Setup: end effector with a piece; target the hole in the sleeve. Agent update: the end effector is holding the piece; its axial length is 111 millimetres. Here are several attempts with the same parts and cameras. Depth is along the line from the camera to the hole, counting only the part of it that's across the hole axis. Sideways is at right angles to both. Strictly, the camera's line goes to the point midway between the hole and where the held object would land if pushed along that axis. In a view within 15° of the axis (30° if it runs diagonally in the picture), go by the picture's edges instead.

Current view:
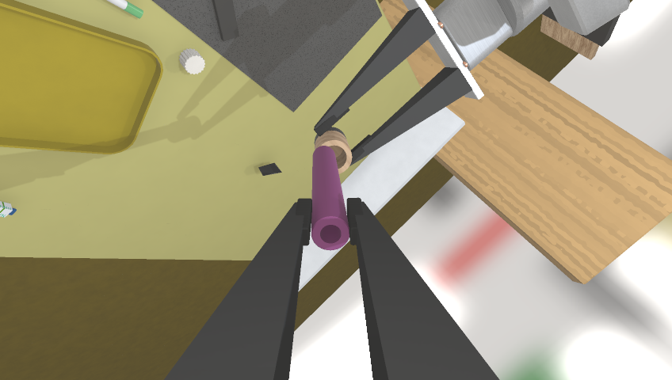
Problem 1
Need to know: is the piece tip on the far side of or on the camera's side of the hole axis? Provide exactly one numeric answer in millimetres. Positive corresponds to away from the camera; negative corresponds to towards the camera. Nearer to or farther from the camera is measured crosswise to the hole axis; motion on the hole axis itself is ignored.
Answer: -4
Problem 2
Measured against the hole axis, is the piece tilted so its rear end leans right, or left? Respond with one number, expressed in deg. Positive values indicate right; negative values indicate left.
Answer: -1
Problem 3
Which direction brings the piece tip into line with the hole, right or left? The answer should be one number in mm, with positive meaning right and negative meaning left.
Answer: 7
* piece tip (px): [324, 156]
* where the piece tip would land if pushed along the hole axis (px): [323, 154]
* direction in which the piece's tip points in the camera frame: [-0.06, -0.37, 0.93]

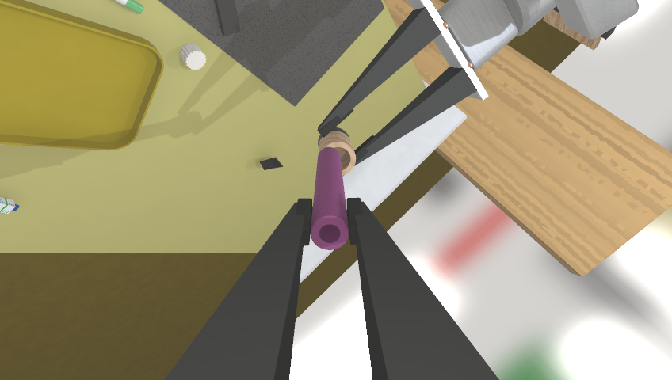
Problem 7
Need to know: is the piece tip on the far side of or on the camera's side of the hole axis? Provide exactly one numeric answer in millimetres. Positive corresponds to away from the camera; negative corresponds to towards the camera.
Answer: -4
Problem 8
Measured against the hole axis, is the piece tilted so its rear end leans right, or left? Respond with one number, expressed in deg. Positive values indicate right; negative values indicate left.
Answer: -2
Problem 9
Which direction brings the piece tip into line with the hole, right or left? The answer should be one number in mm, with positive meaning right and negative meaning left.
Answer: 6
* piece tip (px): [329, 158]
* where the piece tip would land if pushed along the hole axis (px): [328, 156]
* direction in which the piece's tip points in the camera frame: [-0.02, -0.36, 0.93]

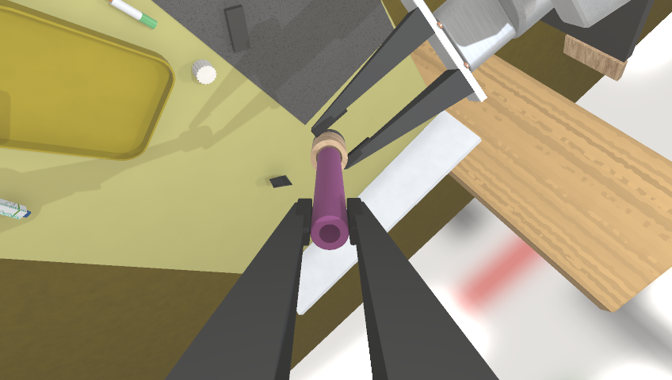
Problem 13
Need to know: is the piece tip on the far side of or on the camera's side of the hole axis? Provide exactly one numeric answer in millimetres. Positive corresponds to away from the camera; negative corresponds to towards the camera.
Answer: 0
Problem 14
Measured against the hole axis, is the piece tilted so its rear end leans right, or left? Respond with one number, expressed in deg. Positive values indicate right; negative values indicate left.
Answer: 0
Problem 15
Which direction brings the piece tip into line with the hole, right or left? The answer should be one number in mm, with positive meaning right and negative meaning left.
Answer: 0
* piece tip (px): [329, 158]
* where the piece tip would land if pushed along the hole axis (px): [329, 158]
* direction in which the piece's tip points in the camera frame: [-0.02, -0.36, 0.93]

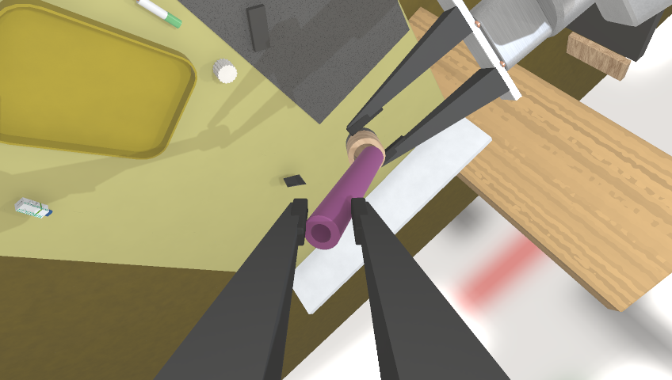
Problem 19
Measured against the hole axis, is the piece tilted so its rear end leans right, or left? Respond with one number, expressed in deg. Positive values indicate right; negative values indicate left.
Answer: -16
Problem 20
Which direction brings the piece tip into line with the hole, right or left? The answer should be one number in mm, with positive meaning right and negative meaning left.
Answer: -3
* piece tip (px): [371, 157]
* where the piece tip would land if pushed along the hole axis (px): [371, 155]
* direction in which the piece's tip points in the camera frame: [0.28, -0.36, 0.89]

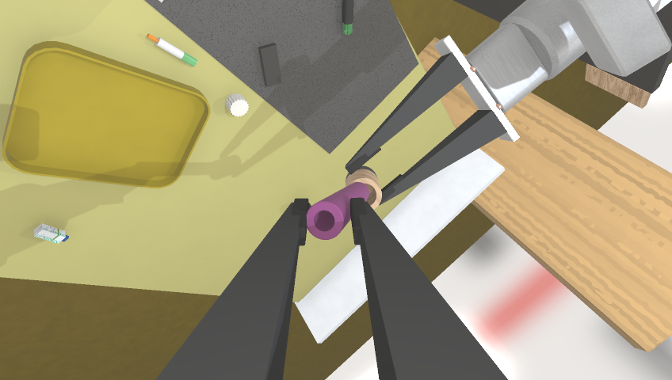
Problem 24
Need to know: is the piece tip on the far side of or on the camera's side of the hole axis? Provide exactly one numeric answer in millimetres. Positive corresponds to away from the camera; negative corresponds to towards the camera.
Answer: -3
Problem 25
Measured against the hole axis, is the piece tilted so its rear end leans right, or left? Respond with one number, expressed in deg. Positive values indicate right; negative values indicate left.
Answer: -7
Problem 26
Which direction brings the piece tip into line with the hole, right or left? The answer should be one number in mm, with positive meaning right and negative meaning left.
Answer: 4
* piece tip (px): [357, 193]
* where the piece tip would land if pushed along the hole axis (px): [357, 192]
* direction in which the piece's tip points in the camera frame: [0.18, -0.09, 0.98]

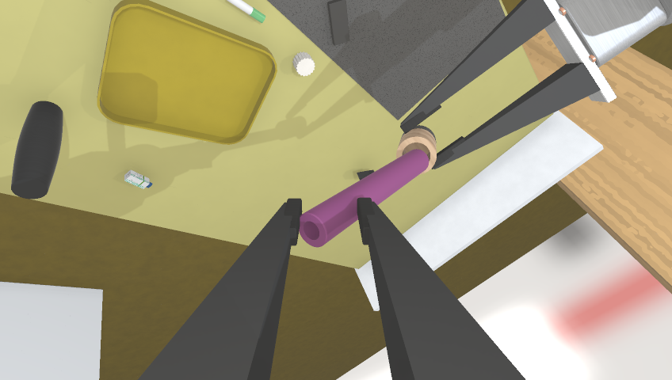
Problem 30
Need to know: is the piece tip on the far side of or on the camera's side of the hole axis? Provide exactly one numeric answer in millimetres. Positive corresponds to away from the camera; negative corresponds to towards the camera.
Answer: 2
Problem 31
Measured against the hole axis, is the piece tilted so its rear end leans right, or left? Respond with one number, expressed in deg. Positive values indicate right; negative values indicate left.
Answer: -21
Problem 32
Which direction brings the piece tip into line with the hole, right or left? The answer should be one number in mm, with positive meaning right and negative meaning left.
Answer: -1
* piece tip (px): [417, 160]
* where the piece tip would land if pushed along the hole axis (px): [417, 159]
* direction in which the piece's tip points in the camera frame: [0.57, -0.32, 0.75]
